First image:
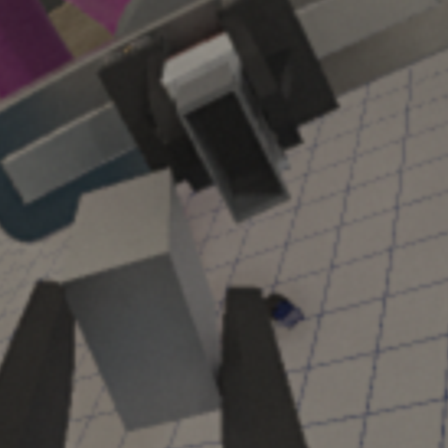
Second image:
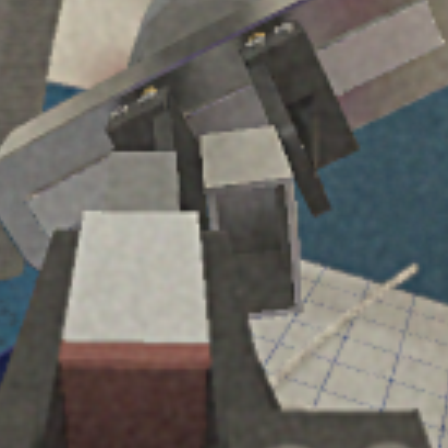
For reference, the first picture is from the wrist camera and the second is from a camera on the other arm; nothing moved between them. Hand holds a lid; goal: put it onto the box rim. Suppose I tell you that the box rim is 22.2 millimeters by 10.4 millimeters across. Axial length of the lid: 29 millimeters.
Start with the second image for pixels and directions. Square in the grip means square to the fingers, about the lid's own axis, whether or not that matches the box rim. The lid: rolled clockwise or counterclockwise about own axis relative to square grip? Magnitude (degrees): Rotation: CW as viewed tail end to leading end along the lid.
20° counterclockwise

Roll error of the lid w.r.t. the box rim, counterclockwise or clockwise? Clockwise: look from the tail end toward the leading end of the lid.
Clockwise

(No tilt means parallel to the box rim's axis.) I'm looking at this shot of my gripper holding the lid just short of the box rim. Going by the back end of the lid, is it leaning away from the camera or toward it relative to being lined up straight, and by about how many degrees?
Away from the camera, 6°

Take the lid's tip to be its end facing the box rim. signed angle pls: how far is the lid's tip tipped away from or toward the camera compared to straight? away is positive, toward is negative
-6°

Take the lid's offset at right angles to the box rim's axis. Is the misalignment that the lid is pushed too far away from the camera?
Yes

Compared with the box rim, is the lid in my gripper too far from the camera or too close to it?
It's too far from the camera.

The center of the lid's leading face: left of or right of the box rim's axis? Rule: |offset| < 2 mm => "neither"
Right
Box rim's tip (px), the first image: (235, 154)
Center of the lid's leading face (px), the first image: (151, 250)
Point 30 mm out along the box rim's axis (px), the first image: (247, 211)
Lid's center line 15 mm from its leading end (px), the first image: (148, 295)
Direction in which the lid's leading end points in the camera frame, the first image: [0.03, -0.55, 0.84]
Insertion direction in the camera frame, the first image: [0.05, -0.46, 0.89]
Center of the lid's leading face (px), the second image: (256, 252)
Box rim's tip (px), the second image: (143, 213)
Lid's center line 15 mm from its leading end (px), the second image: (250, 219)
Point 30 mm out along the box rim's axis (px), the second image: (145, 141)
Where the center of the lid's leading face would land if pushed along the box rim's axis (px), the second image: (257, 257)
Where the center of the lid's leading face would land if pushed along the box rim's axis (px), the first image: (151, 247)
